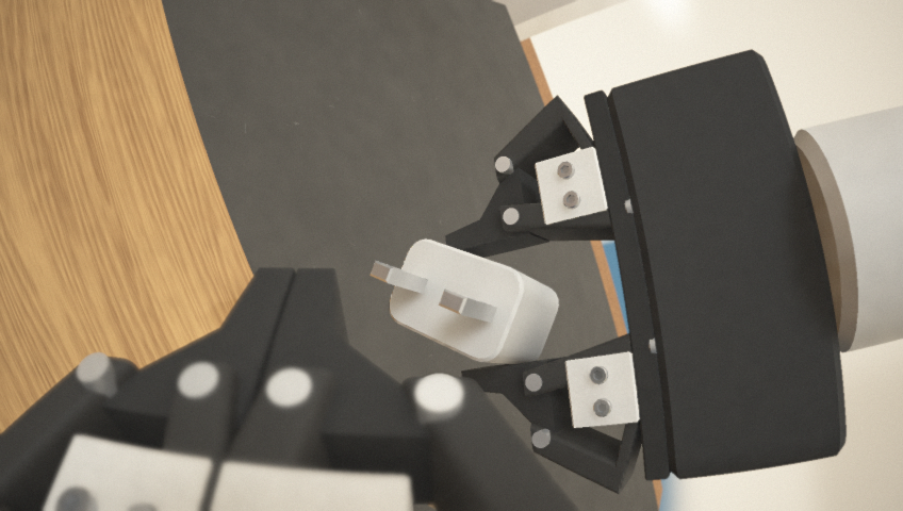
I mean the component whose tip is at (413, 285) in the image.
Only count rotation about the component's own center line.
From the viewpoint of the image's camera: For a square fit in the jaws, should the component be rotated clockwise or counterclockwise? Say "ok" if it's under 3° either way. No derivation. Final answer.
Counterclockwise
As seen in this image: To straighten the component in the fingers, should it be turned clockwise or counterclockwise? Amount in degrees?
Counterclockwise, 28°
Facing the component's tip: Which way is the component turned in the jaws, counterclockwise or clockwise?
Clockwise
